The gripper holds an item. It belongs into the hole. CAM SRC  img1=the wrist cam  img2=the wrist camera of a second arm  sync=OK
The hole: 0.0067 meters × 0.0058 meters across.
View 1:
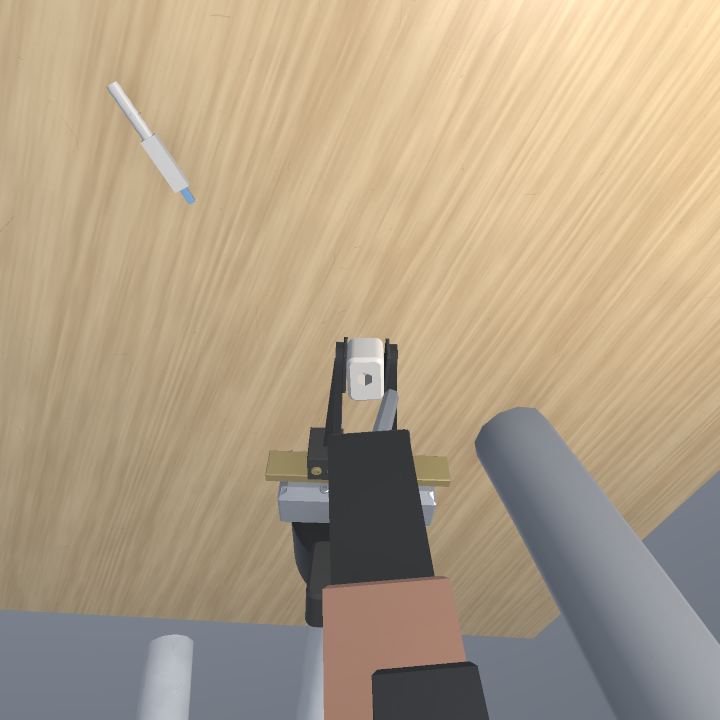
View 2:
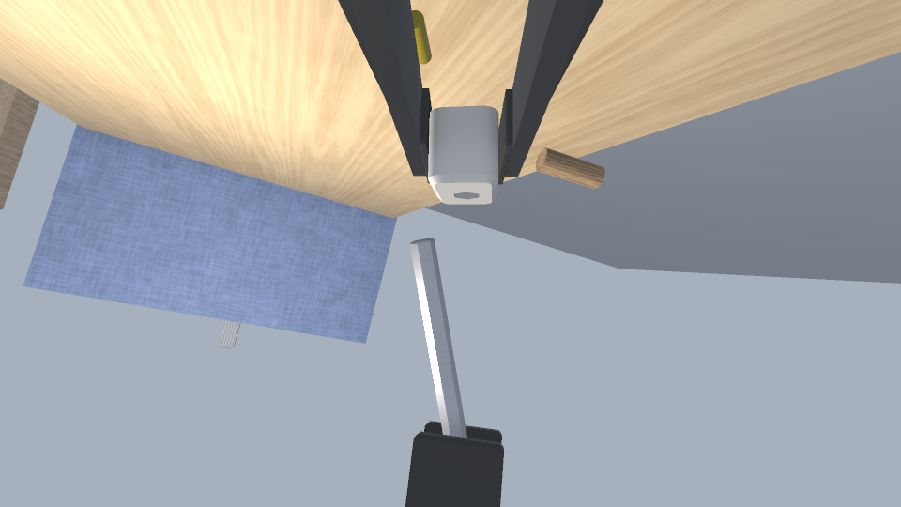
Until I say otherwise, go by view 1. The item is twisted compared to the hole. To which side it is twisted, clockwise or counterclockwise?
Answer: Counterclockwise
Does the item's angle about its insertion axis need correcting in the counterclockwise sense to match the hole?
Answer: No.
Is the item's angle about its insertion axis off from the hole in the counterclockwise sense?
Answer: Yes.
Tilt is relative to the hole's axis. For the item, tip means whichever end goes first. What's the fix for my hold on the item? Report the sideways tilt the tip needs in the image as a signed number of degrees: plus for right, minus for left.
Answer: -8°
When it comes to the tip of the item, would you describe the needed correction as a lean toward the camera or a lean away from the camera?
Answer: Toward
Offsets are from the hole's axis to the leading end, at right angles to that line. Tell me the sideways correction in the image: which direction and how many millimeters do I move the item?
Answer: Left, 10.3 mm
